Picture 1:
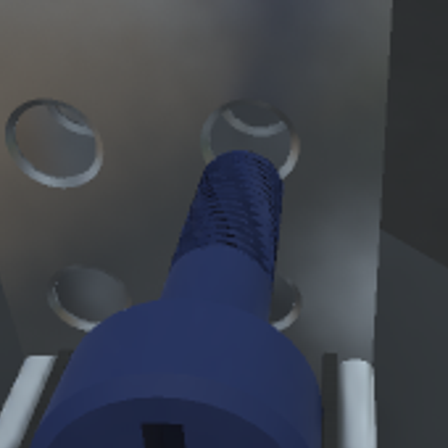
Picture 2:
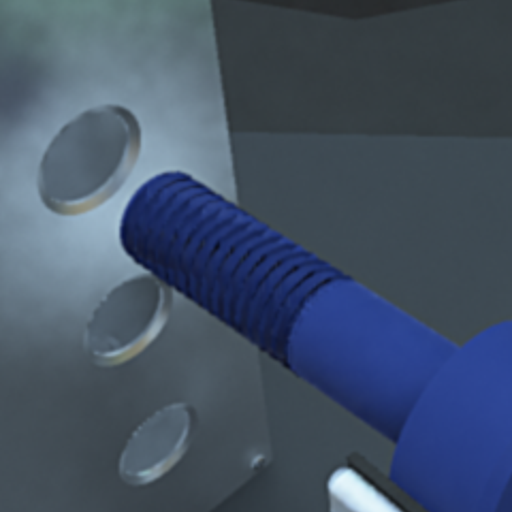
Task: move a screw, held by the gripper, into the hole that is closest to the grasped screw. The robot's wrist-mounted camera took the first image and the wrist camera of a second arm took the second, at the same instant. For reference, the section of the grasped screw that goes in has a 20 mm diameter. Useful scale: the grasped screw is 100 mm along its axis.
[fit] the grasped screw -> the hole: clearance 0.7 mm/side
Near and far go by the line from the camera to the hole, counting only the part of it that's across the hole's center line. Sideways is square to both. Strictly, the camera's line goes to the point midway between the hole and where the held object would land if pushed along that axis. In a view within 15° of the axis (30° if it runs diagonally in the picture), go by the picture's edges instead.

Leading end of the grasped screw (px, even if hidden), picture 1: (241, 188)
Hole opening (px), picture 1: (249, 145)
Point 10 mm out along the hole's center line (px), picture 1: (246, 164)
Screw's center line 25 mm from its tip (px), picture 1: (231, 236)
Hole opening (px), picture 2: (90, 161)
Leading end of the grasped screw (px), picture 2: (158, 215)
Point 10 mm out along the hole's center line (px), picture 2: (122, 186)
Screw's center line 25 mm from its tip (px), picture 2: (243, 272)
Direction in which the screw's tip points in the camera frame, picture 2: [-0.72, -0.44, 0.53]
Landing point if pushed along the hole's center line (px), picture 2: (90, 162)
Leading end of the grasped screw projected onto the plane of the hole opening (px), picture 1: (249, 146)
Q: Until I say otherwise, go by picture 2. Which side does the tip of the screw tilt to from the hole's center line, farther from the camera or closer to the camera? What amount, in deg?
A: 6° farther
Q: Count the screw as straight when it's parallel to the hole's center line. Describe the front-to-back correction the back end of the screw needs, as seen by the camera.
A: Leaning away from the camera
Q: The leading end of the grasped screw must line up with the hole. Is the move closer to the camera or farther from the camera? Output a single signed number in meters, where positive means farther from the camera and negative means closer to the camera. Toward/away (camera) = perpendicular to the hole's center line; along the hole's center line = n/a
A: -0.0002
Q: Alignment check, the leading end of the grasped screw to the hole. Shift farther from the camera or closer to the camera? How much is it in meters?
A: 0.0002 m closer
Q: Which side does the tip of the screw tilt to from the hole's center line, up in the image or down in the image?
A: Down
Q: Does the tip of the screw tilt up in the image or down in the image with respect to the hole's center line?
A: Down
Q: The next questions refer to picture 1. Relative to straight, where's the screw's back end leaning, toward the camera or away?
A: It's leaning toward the camera.
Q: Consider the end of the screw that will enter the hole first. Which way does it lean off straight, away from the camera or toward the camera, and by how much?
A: Away from the camera, 7°
